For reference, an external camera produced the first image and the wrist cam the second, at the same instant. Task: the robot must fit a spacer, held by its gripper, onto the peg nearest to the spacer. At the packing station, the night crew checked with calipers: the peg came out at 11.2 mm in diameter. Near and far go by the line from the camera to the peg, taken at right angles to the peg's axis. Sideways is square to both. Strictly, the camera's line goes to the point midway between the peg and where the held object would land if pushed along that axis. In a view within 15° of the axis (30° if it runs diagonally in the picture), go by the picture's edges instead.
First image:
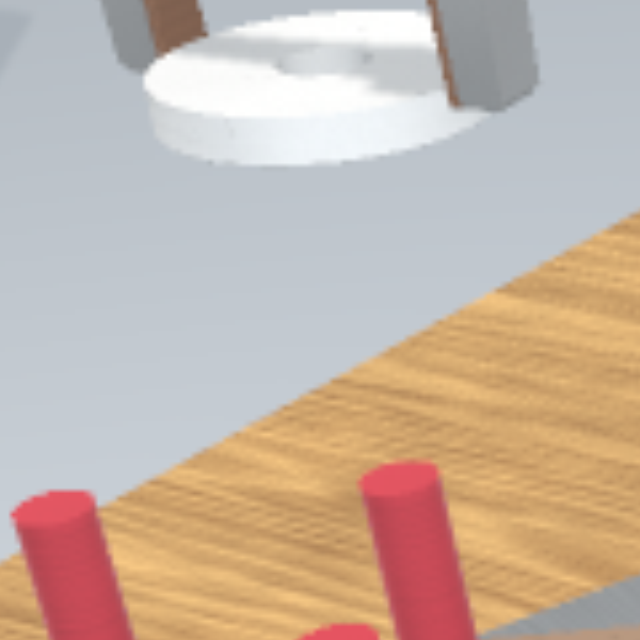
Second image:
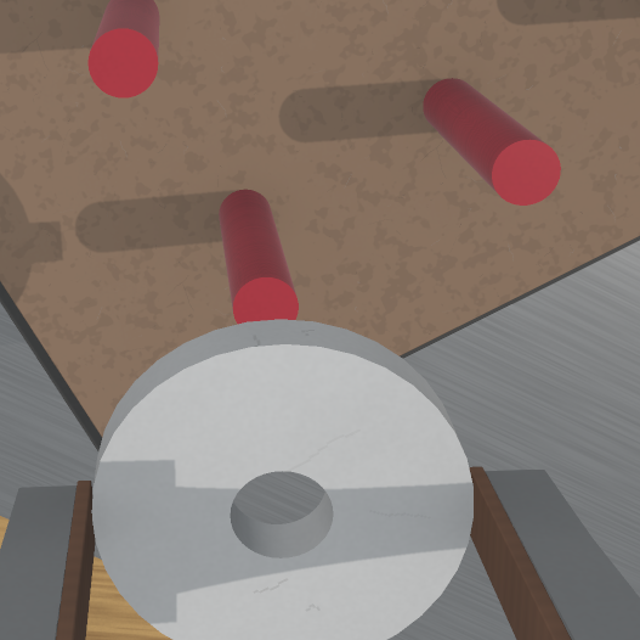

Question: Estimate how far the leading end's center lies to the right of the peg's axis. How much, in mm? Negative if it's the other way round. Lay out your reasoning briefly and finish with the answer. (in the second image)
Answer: Leading end at (277, 483), peg at (265, 307)
Gap along the axis ≈ 55.5 mm
Pushed straight on, it lands at (246, 309)
Its miss has a component of 19.3 px to the left
Scale that way ≈ 5.88 px/mm
Offset = 19.3 / 5.88 = 3.3 mm
Answer: -3.3
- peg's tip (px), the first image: (399, 477)
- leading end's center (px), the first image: (331, 109)
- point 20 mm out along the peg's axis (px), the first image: (368, 349)
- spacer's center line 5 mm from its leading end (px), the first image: (325, 73)
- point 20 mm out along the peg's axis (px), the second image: (276, 358)
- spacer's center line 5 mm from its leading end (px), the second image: (280, 507)
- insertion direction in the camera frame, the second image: [0.01, -0.30, 0.95]
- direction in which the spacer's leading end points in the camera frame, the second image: [0.03, -0.34, 0.94]
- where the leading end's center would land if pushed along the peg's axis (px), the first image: (418, 480)
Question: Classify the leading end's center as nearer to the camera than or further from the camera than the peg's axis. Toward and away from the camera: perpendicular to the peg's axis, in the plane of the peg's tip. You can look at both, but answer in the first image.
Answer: nearer
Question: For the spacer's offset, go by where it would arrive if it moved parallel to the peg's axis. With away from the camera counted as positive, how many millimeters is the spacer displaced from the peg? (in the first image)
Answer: -2.1 mm
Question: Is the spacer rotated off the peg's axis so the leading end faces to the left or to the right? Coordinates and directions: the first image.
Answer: left
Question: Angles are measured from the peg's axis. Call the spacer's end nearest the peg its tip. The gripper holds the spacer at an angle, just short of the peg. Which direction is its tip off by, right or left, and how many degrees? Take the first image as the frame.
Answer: Left, 3 degrees
